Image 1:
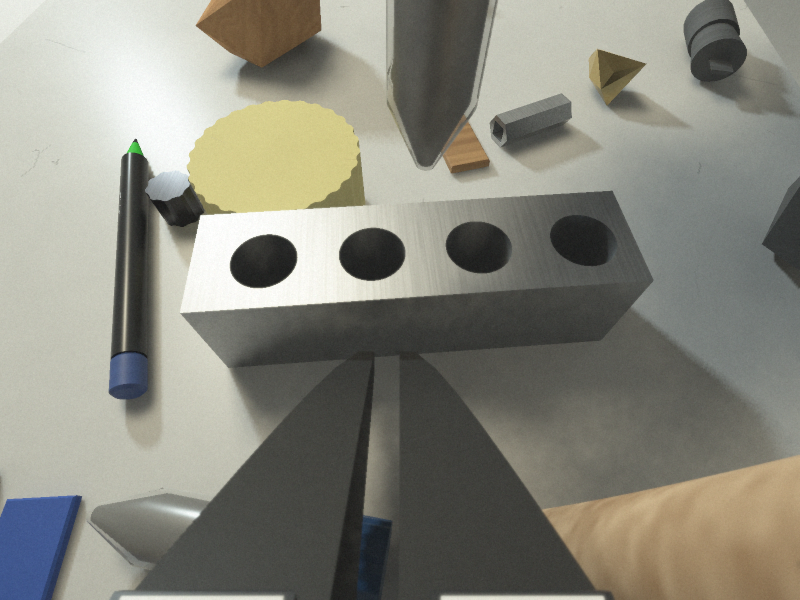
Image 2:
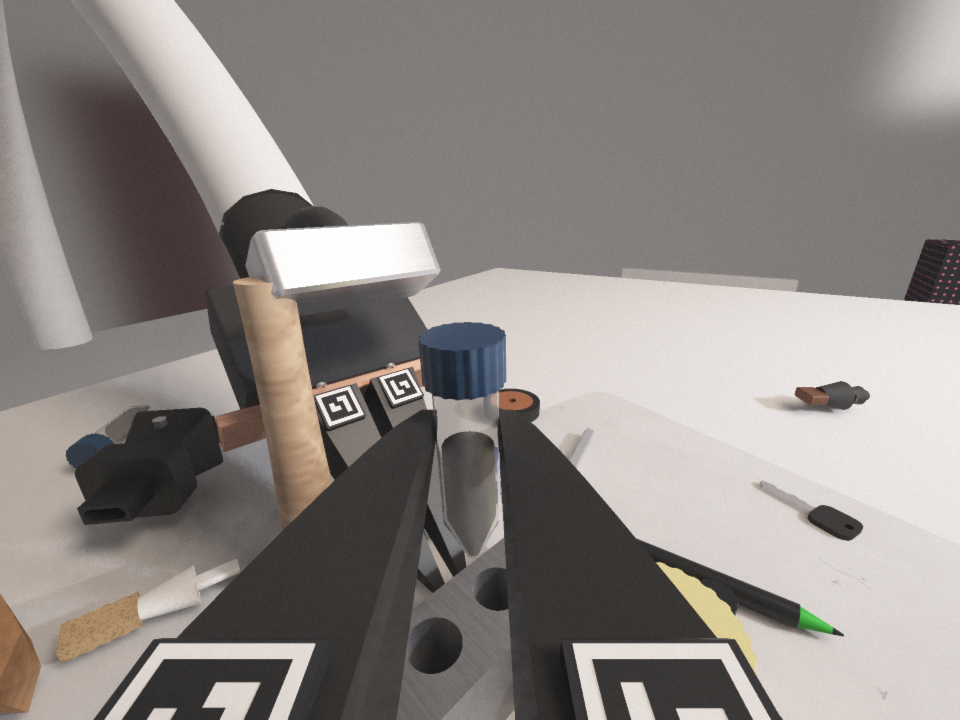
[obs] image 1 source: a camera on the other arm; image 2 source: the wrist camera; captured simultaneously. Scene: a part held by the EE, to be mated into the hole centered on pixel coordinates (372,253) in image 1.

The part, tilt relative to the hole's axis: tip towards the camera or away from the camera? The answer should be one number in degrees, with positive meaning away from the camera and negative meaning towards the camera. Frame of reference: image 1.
0
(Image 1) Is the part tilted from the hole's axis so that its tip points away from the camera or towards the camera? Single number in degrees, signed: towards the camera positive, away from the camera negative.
0
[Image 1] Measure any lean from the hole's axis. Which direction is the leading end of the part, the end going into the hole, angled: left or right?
left
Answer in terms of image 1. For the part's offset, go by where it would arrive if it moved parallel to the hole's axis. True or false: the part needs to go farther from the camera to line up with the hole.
False
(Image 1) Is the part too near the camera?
No
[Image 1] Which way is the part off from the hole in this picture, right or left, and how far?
Right, 13 mm
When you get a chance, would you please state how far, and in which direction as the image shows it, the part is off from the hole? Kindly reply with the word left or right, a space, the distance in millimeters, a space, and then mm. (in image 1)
right 13 mm
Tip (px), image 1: x=425, y=163
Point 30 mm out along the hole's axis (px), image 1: x=363, y=164
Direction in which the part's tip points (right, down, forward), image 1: [-0.03, 0.52, 0.85]
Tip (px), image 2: x=473, y=553
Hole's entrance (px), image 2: x=497, y=587
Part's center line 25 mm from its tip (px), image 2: x=470, y=488
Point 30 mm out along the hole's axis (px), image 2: x=497, y=521
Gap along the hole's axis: 27 mm
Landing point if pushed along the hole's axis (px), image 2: x=474, y=616
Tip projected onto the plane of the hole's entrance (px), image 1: x=420, y=243
